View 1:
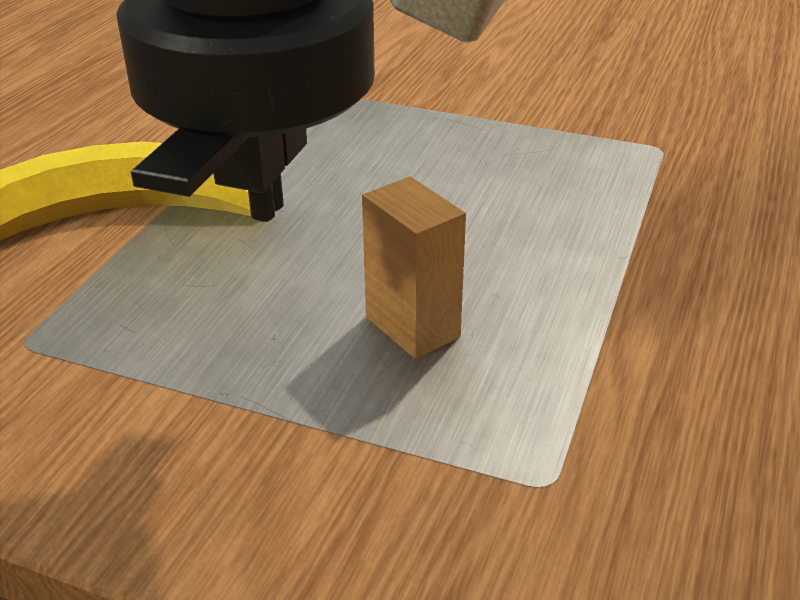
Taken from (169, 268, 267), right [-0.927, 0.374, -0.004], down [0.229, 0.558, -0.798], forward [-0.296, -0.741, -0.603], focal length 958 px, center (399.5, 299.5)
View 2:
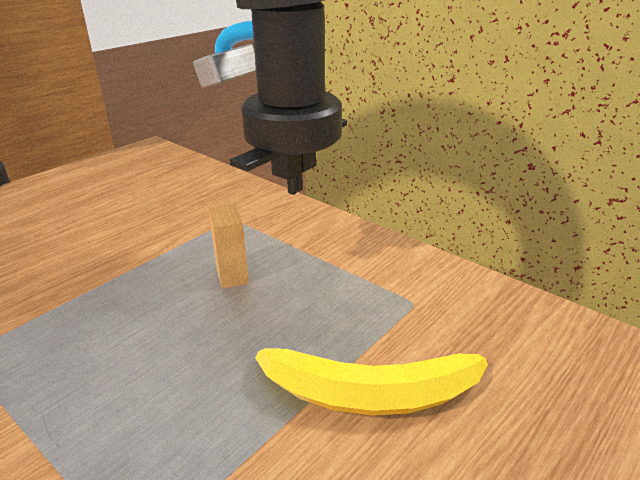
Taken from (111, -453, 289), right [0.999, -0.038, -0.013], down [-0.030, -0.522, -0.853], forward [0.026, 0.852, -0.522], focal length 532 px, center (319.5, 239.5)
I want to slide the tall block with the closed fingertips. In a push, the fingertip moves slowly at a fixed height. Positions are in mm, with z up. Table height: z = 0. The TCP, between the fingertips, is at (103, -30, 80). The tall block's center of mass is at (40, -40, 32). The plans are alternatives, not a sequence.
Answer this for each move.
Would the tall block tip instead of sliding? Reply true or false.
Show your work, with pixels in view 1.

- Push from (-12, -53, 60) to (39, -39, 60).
Center of mass: (412, 268)
Path: (512, 173) to (415, 212)
The push is 60 mm up, and the edge of the base is 13 mm past the center of mass.
Tipping takes table friction over about 0.2, and most tables have more.
Answer: true

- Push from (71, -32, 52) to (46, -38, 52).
Center of mass: (412, 268)
Path: (349, 254) to (400, 233)
The push is 52 mm up, and the edge of the base is 13 mm past the center of mass.
Tipping takes table friction over about 0.2, and most tables have more.
Answer: true
